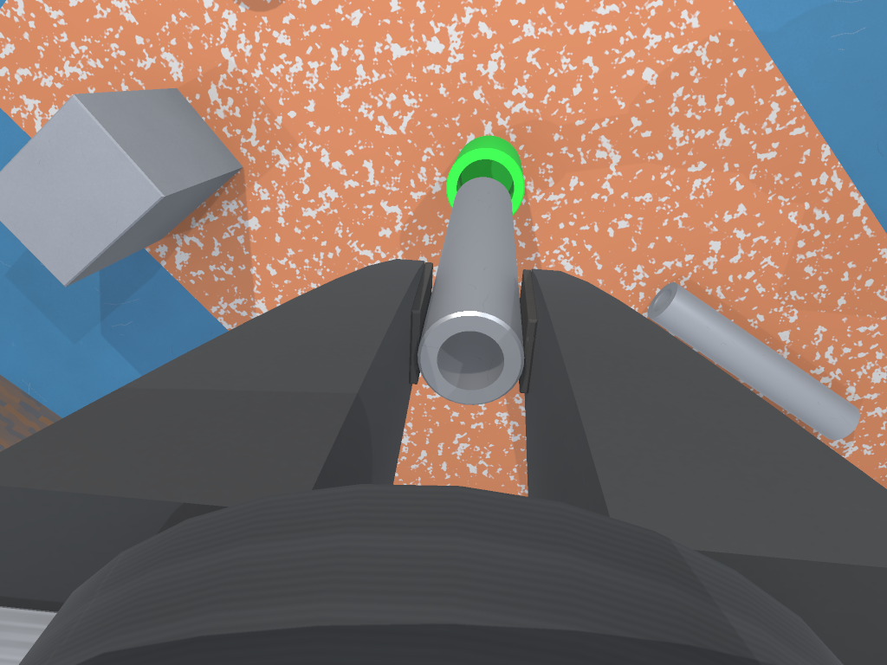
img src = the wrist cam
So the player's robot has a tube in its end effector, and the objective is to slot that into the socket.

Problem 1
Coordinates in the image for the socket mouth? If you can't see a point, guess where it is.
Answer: [485, 188]
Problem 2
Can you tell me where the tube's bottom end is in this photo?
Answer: [482, 206]
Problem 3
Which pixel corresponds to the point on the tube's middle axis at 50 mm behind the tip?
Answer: [478, 256]
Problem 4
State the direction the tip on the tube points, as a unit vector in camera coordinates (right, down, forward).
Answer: [0.08, -0.44, 0.90]
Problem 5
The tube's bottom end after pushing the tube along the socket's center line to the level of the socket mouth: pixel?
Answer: [485, 190]
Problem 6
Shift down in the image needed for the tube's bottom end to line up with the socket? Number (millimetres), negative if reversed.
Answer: -0.8
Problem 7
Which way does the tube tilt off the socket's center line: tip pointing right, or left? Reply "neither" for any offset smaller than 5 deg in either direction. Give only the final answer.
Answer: neither
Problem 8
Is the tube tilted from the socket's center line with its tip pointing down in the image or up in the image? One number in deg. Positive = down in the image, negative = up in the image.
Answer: -4
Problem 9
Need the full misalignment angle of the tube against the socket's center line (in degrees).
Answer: 4 deg
